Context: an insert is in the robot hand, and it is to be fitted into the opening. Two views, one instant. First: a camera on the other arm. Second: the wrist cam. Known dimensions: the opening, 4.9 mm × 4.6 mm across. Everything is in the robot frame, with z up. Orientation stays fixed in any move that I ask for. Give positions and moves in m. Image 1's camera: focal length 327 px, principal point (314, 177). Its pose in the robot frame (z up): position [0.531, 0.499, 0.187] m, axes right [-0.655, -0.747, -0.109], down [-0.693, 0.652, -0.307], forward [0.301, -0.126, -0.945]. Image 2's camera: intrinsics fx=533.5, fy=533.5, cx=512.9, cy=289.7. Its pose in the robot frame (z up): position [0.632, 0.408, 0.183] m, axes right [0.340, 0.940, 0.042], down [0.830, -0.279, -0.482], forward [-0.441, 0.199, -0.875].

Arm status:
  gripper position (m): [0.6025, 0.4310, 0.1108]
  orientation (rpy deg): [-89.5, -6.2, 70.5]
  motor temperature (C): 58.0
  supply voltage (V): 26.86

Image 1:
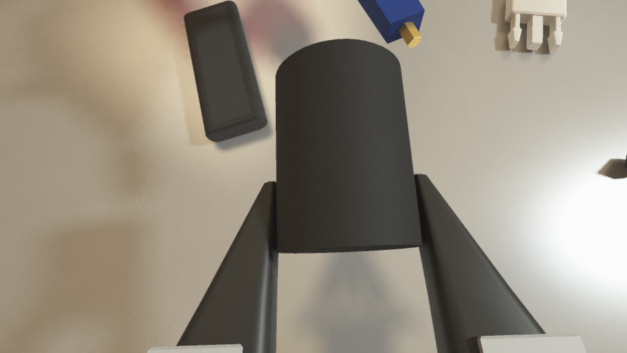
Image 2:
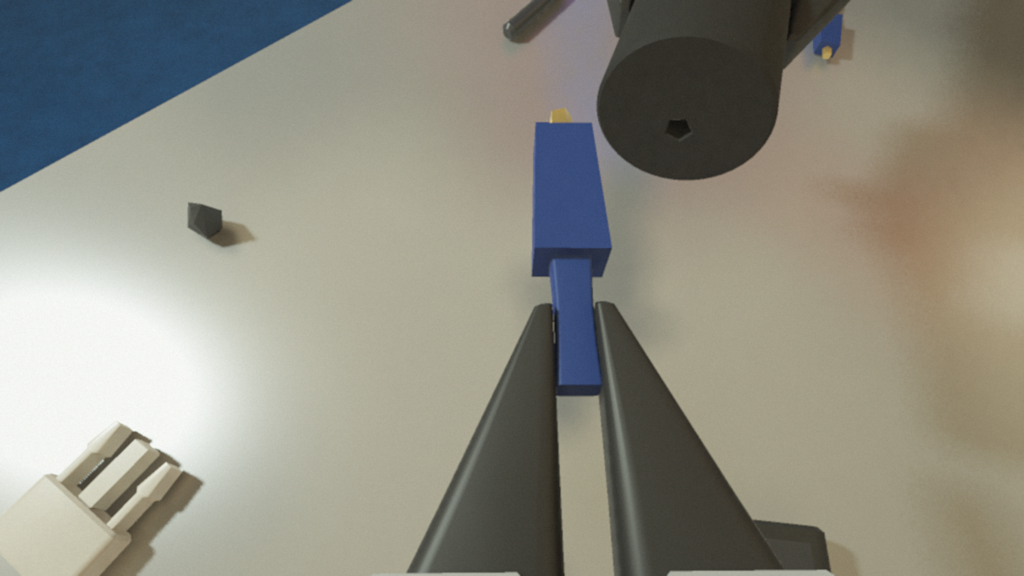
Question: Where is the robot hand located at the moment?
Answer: [0.6025, 0.4310, 0.1108]
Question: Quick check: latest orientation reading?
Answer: [-89.5, -6.2, 70.5]
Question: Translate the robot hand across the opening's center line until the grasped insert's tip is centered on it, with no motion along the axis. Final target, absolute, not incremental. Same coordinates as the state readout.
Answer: [0.6164, 0.4477, 0.1081]
